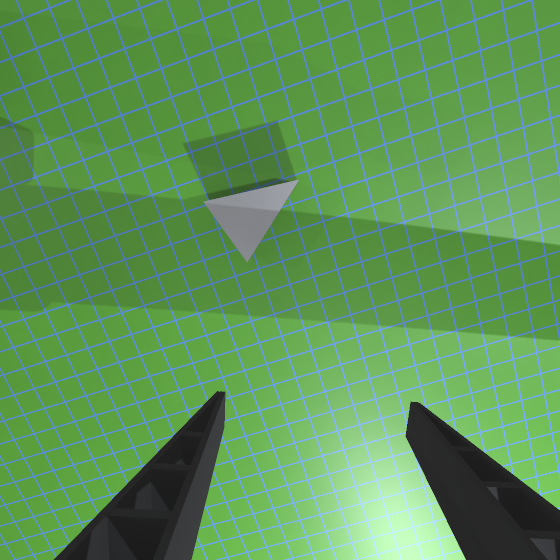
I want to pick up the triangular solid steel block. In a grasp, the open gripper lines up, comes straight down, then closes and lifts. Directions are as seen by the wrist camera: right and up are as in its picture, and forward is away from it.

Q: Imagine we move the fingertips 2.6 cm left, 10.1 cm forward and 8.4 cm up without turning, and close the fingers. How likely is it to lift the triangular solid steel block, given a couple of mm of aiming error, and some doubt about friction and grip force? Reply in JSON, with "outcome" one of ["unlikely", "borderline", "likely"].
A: {"outcome": "borderline"}

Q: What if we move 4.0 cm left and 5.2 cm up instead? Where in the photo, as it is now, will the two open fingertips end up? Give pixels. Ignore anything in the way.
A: [104, 251] and [287, 262]
